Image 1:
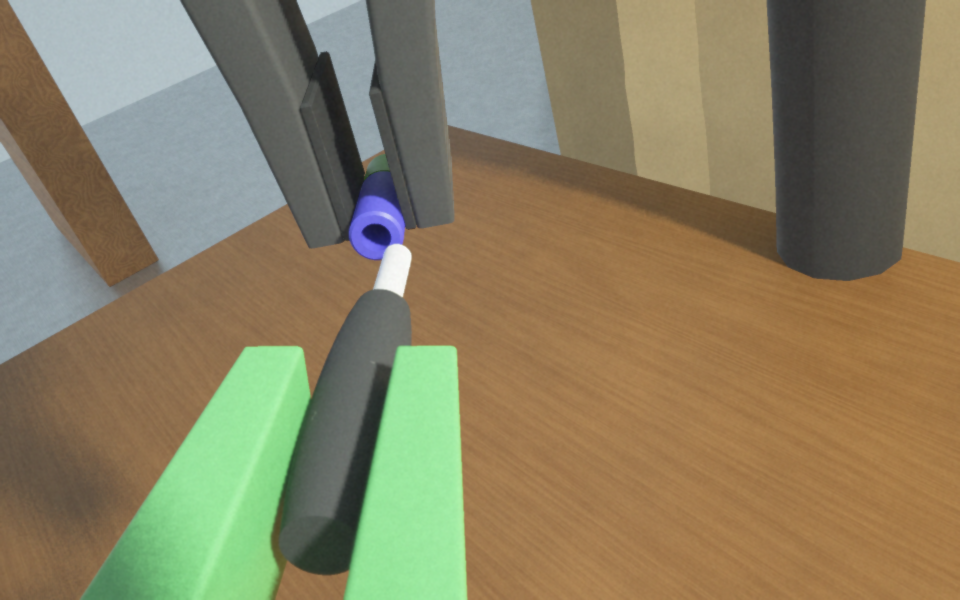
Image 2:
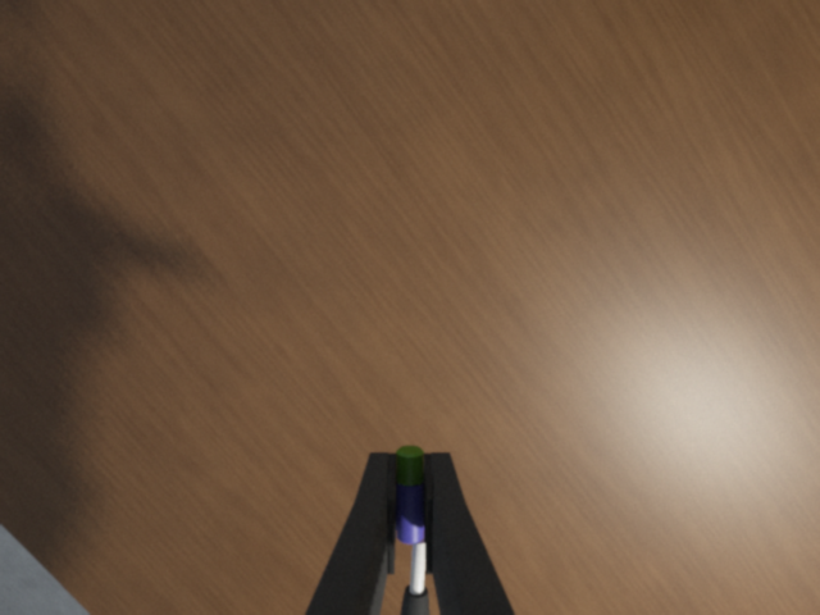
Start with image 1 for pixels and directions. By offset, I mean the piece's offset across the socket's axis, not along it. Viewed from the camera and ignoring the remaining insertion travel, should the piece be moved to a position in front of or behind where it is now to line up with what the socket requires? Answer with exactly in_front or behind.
in_front

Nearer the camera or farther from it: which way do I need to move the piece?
Nearer the camera.

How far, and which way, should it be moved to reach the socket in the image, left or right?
3.2 mm left

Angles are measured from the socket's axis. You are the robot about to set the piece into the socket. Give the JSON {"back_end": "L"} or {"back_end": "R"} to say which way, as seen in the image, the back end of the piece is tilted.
{"back_end": "L"}
